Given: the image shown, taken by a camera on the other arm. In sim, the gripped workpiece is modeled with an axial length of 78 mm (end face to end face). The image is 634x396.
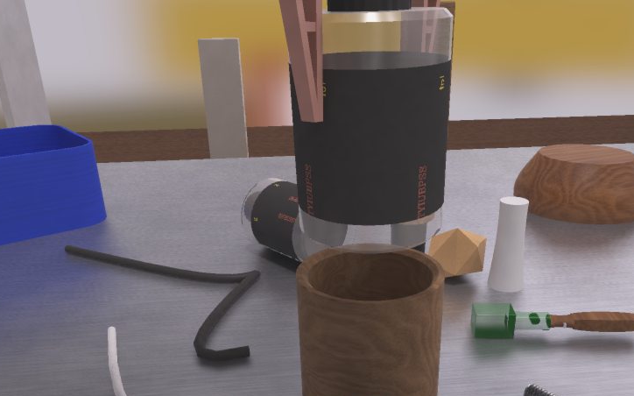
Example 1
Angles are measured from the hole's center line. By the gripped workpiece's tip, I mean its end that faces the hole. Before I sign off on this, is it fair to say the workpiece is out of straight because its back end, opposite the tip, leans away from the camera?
No
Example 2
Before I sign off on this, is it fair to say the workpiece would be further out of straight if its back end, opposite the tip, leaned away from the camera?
No
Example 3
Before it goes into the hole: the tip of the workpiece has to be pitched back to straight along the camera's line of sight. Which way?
Toward the lens
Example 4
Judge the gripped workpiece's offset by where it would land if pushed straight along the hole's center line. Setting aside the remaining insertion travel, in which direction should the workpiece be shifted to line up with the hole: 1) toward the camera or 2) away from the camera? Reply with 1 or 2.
2
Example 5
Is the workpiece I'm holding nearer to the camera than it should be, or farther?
It's nearer than it should be.
